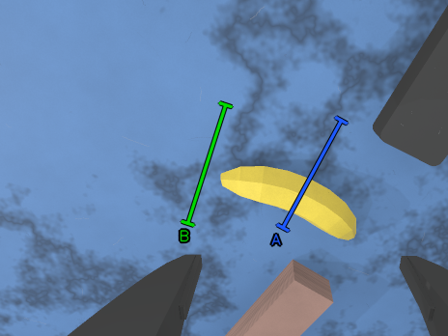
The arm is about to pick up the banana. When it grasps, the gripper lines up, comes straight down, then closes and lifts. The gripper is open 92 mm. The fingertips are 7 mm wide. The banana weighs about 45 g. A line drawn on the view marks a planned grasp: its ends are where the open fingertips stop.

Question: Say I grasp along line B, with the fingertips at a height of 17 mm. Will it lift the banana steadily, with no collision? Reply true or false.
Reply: false
